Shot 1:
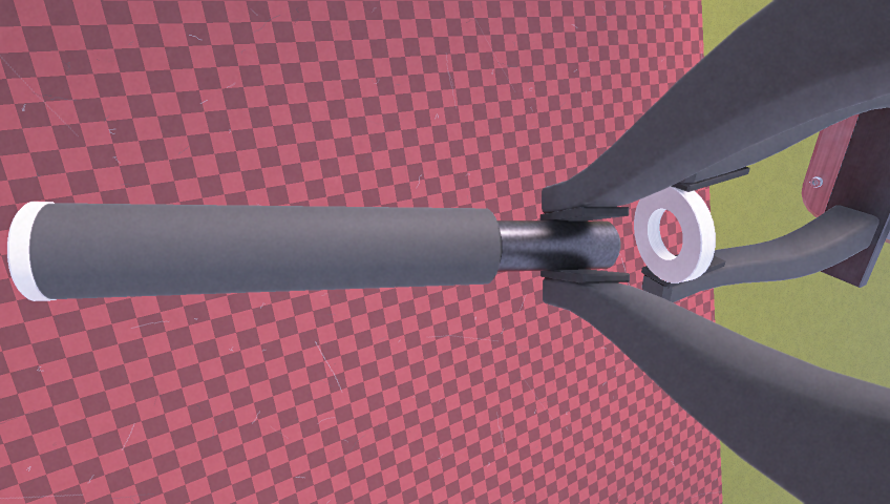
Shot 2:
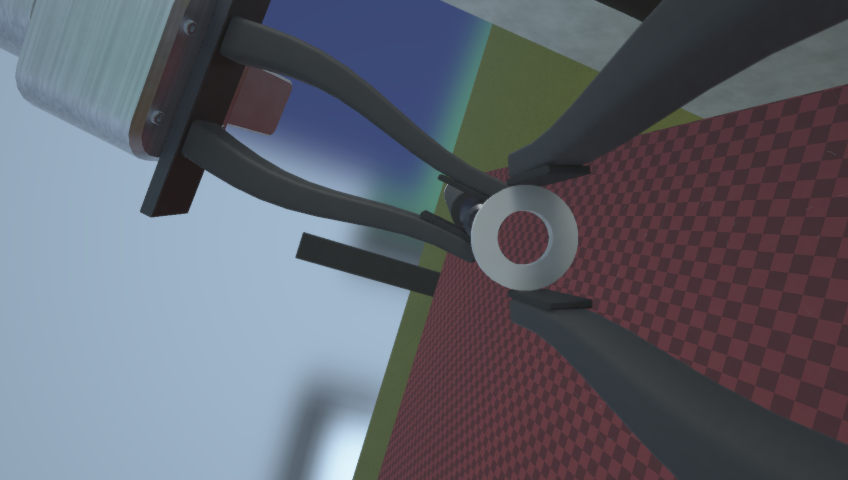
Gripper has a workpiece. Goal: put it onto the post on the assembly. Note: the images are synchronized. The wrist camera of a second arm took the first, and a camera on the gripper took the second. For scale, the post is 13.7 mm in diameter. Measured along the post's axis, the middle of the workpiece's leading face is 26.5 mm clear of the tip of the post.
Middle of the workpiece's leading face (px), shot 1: [664, 234]
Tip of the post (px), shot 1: [608, 244]
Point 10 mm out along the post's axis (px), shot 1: [638, 244]
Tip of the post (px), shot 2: [482, 223]
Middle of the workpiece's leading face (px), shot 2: [521, 237]
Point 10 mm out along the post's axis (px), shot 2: [486, 227]
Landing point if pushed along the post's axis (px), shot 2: [507, 225]
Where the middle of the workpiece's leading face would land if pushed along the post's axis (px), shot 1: [591, 234]

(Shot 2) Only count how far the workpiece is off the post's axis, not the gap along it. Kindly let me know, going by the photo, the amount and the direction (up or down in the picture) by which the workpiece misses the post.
Down, 1 mm

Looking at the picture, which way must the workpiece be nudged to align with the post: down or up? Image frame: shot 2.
Up

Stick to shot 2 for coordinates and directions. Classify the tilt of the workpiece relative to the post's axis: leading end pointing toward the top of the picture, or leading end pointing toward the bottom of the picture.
Down

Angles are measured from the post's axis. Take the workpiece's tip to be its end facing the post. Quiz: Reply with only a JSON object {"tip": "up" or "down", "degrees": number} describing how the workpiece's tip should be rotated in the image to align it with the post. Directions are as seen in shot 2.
{"tip": "up", "degrees": 9.9}

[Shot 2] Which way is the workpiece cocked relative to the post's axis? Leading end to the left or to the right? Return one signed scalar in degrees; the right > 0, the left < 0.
-1.0

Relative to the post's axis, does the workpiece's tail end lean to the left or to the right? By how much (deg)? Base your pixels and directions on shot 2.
1.0° right

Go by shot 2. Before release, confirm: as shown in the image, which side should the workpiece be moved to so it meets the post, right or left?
Left
